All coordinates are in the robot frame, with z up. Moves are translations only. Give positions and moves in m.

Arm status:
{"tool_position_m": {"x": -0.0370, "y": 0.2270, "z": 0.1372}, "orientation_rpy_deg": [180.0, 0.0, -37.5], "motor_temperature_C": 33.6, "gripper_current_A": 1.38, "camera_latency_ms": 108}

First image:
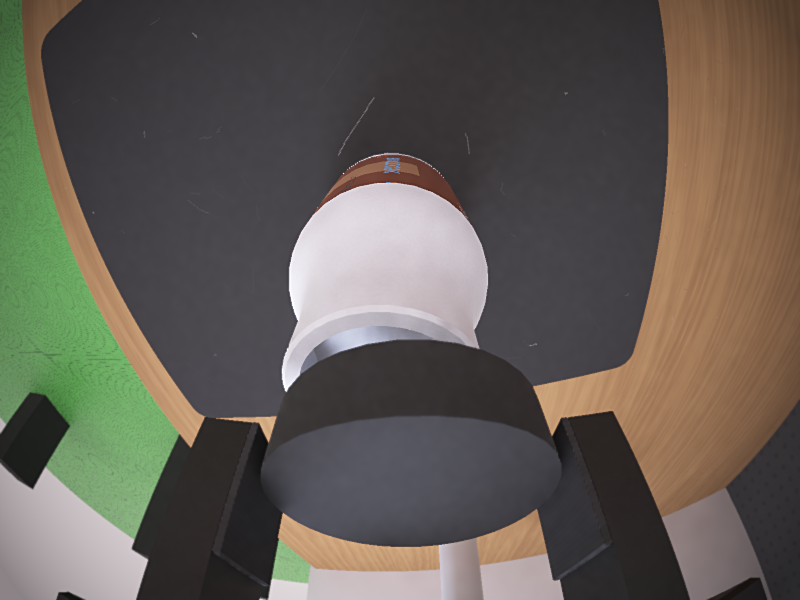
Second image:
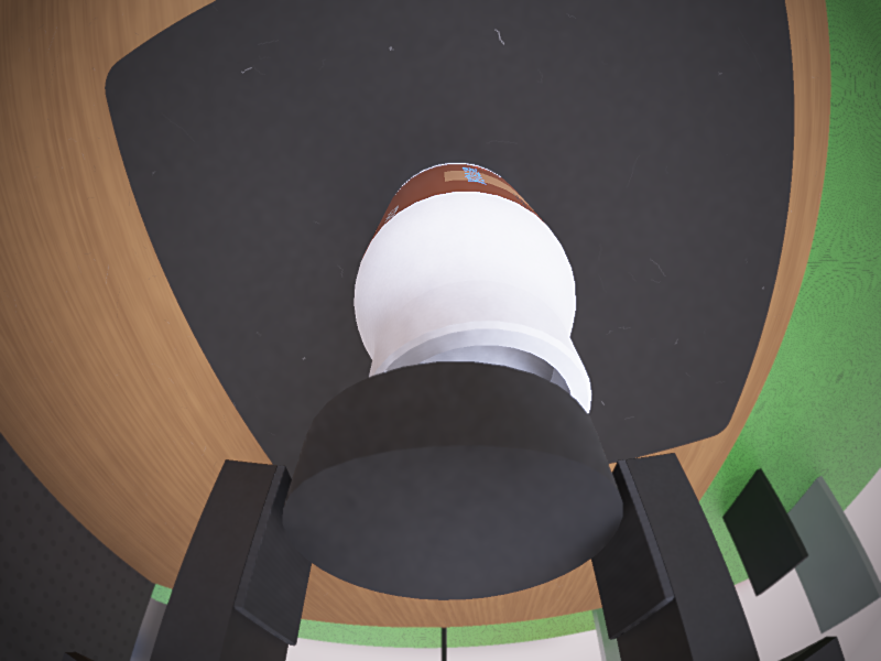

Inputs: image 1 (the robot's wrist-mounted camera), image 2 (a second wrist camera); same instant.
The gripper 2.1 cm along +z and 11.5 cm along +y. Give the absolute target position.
{"x": -0.0370, "y": 0.3420, "z": 0.1582}
